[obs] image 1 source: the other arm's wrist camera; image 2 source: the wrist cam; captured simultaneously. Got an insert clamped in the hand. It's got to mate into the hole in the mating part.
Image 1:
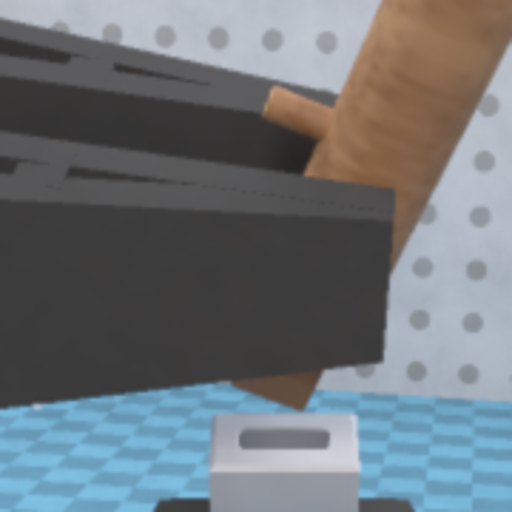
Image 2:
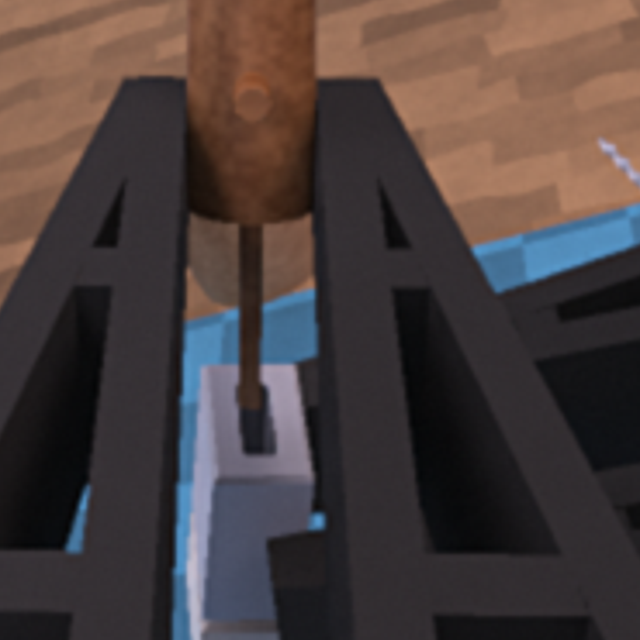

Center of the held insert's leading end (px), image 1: (267, 393)
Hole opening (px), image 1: (284, 439)
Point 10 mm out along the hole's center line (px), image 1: (284, 334)
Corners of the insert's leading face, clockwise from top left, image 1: (230, 374), (305, 401), (303, 413), (228, 385)
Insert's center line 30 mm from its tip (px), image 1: (435, 41)
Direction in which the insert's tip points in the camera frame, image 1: [-0.36, 0.71, 0.61]
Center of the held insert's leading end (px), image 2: (250, 391)
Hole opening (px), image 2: (256, 418)
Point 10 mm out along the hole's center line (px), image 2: (266, 309)
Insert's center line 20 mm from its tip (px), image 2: (251, 104)
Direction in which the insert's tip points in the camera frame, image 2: [0.00, 0.98, 0.20]
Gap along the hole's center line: 3.9 mm
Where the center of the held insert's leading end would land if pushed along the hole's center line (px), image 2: (246, 432)
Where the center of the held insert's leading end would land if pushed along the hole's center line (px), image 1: (267, 432)

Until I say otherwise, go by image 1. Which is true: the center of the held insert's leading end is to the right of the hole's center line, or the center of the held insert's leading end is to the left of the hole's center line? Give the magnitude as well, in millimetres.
Left, 1.3 mm

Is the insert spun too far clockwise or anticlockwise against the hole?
clockwise

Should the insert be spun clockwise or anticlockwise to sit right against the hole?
anticlockwise

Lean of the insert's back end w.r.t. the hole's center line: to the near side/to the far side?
Far side

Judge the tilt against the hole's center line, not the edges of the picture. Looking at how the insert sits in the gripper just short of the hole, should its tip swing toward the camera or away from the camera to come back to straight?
Its tip should swing 2° away from the camera.

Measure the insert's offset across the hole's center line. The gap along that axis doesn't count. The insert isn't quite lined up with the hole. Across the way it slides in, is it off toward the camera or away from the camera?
away

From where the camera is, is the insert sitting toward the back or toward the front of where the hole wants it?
back

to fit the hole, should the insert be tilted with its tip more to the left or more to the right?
right

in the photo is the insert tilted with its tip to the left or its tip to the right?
left

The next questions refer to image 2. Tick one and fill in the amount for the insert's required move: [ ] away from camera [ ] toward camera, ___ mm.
Away from camera, 1.4 mm
